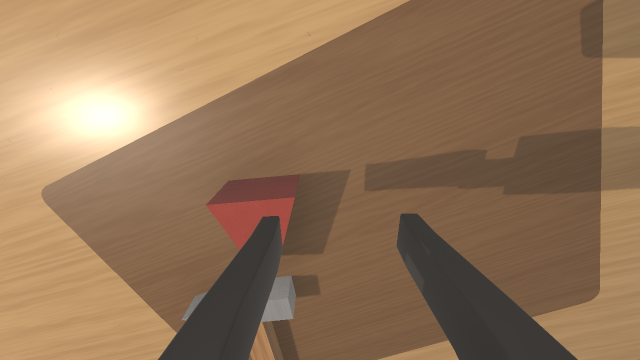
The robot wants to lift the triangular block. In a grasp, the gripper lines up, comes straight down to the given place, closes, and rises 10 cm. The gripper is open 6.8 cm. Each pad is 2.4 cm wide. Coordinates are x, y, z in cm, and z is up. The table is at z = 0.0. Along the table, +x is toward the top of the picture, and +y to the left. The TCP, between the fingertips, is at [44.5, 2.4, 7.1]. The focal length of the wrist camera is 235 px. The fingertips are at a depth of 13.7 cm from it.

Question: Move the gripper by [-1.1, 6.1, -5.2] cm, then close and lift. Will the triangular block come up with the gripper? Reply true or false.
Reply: true
